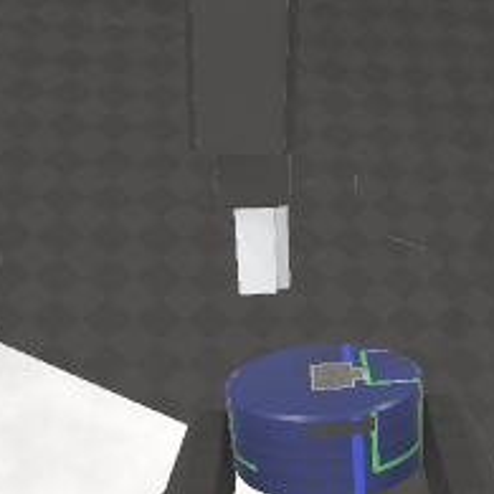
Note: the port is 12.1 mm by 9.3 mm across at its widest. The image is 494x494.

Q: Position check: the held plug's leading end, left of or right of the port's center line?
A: Left

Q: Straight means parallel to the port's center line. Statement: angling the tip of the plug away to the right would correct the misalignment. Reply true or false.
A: true

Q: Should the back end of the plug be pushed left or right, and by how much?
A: Left, 3°
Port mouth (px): (332, 375)
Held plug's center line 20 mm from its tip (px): (254, 170)
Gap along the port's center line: 18.6 mm
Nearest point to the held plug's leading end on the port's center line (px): (326, 280)
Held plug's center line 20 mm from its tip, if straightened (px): (248, 171)
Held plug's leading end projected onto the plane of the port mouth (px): (269, 380)
